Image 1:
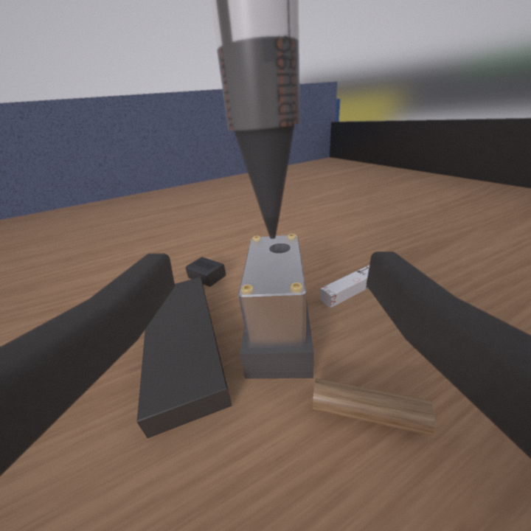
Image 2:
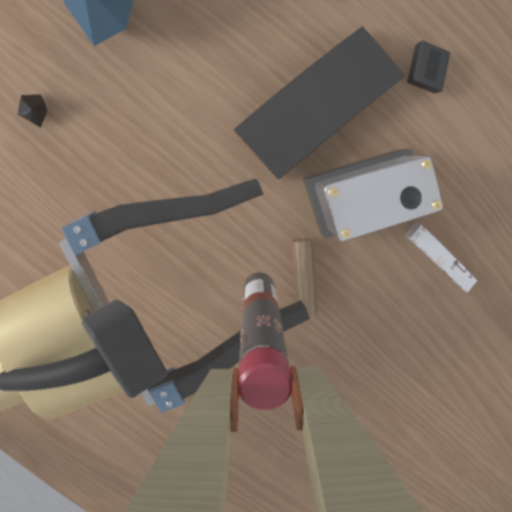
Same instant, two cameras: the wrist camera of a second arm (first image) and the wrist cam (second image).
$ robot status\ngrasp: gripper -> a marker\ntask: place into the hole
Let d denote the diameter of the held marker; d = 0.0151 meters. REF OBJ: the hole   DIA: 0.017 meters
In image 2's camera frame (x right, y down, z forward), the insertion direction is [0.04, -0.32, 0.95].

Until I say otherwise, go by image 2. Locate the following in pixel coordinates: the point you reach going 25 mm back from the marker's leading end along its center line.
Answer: (259, 286)
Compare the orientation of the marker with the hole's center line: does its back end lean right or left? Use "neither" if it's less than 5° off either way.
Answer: neither
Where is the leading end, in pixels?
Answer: (258, 273)
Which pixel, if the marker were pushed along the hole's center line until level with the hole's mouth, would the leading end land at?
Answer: (256, 250)
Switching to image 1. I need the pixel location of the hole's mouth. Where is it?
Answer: (279, 248)
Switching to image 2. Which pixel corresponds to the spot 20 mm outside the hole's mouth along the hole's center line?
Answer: (421, 200)
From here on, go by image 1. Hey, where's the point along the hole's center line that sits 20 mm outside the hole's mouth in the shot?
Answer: (278, 224)
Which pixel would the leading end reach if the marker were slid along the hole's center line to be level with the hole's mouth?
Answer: (284, 383)
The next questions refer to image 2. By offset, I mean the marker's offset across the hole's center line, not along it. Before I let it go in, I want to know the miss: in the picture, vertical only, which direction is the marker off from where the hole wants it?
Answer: Down
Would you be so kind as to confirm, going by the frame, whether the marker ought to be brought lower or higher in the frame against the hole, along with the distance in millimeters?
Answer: Higher, 40.2 mm
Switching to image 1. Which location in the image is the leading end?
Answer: (272, 237)
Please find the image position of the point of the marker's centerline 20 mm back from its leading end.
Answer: (266, 156)
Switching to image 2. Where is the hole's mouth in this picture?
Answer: (411, 197)
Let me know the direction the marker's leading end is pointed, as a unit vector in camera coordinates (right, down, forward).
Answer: [0.04, -0.32, 0.95]
